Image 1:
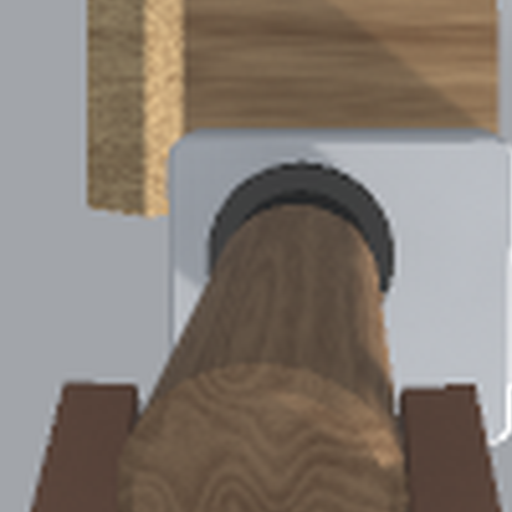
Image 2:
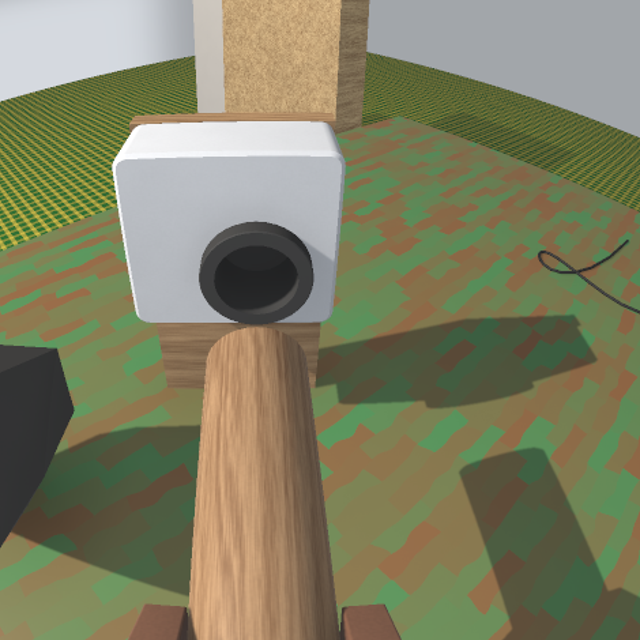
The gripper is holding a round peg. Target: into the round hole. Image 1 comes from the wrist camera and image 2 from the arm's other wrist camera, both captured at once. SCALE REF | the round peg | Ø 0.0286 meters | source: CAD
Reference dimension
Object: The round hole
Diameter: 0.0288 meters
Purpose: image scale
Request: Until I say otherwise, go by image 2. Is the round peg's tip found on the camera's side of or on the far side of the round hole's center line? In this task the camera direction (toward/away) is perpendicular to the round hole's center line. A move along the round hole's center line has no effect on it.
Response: far side

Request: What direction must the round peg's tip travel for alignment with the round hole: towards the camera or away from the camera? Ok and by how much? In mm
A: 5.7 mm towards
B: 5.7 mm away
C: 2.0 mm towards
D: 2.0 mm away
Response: C

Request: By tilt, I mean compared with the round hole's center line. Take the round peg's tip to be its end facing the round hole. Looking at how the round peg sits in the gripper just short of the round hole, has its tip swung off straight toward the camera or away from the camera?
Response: Its tip has swung 2° away from the camera.

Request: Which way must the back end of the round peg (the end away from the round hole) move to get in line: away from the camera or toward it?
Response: Away from the camera
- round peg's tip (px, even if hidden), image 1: x=296, y=281
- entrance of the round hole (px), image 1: x=300, y=258
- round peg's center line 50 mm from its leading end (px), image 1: x=284, y=361
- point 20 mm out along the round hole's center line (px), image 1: x=298, y=275
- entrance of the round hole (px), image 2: x=256, y=281
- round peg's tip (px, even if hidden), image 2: x=256, y=361
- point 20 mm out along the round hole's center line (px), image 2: x=256, y=319
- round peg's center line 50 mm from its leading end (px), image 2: x=260, y=511
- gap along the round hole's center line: 36.6 mm
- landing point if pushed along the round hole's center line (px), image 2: x=256, y=286
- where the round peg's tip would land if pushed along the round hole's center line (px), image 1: x=300, y=249

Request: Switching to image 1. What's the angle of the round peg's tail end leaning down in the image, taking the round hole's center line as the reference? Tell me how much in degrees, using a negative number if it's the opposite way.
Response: 2

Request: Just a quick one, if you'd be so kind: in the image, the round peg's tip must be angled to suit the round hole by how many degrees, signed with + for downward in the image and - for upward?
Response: +2°

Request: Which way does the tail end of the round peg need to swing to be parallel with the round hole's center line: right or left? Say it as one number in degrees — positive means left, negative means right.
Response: -1

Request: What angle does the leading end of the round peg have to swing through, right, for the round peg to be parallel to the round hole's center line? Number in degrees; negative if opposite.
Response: -1
